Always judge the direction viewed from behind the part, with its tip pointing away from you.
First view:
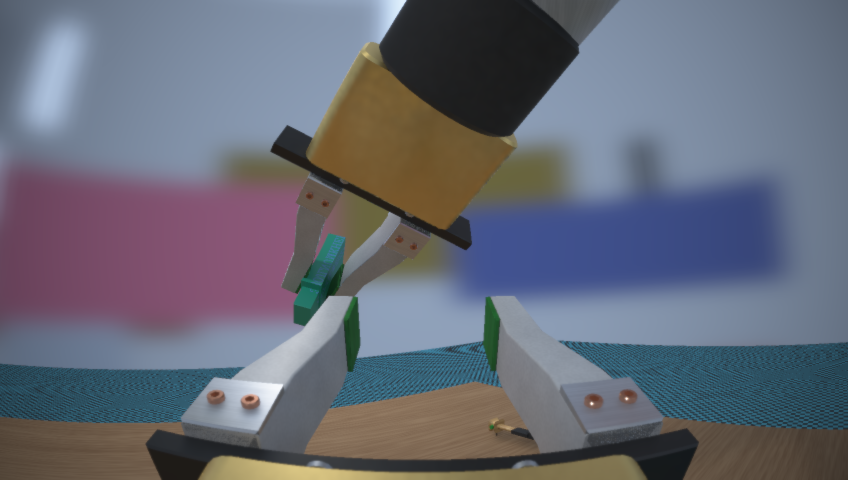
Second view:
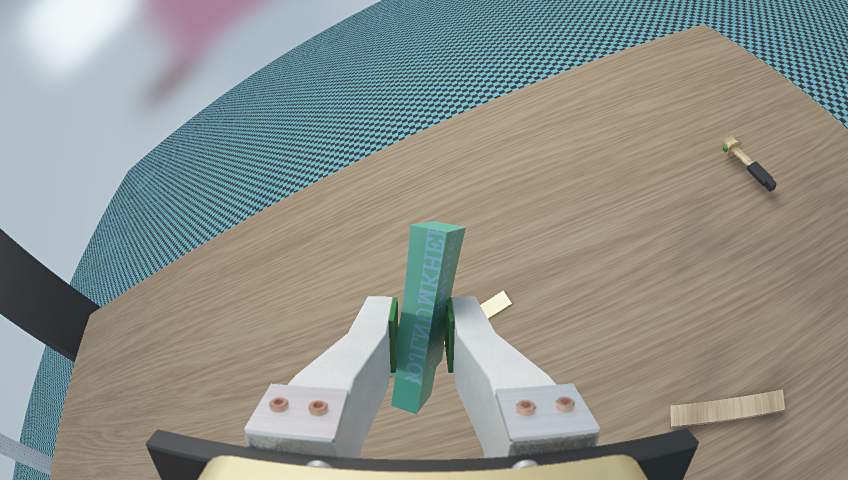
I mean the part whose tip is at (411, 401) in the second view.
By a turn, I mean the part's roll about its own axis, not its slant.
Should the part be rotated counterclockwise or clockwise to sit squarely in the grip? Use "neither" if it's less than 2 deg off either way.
counterclockwise

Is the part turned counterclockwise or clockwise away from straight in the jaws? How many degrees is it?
clockwise, 20 deg
